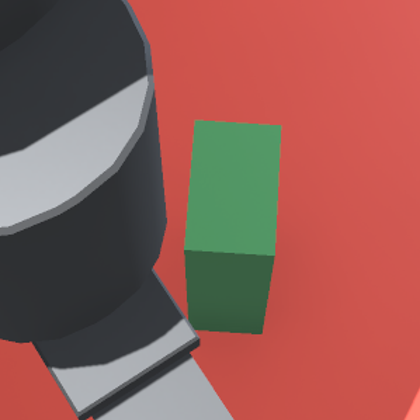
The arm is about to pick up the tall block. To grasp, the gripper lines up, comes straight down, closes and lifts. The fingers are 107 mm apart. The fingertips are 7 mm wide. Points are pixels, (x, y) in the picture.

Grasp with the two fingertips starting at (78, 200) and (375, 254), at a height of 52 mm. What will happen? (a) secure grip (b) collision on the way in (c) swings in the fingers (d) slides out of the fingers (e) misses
a
